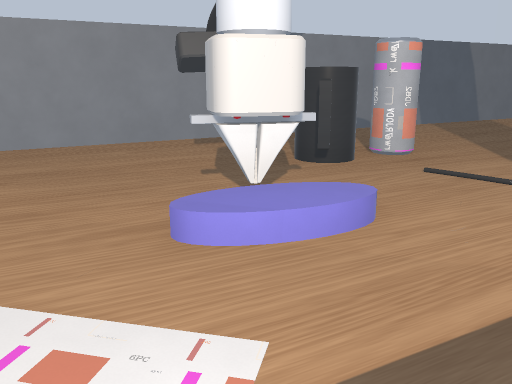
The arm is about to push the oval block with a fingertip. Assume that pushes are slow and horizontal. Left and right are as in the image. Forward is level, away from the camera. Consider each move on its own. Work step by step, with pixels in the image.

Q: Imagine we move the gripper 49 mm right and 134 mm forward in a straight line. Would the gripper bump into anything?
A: Path of the gripper's tip: (254, 182) to (302, 153)
Height above the table: 14 mm to 14 mm
After 111 mm, the body of the gripper hits the mug at (319, 101).
Answer: Yes

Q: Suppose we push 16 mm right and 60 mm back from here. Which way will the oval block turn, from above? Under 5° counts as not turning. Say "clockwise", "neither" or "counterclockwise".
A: Center of mass: (279, 210)
Path: (254, 182) to (280, 204)
Looking along the push, its line passes 1 mm right of the center of mass.
That leaves almost no lever to turn it.
Answer: neither

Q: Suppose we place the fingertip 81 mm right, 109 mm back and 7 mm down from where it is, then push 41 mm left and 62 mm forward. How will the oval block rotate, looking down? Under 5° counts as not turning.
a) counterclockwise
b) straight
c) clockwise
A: Center of mass: (279, 210)
Path: (414, 243) to (317, 209)
Looking along the push, its line passes 26 mm right of the center of mass.
Pushing on the right turns it counterclockwise.
Answer: a

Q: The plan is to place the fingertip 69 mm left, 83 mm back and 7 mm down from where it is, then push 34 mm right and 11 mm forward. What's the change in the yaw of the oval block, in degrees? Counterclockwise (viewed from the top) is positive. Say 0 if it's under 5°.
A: Center of mass: (279, 210)
Path: (131, 226) to (195, 220)
Looking along the push, its line passes 1 mm left of the center of mass.
That leaves almost no lever to turn it.
Answer: 0

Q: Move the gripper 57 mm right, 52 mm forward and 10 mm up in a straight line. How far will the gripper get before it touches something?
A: Path of the gripper's tip: (254, 182) to (321, 156)
Height above the table: 14 mm to 24 mm
Nothing is in the way.
Answer: All the way
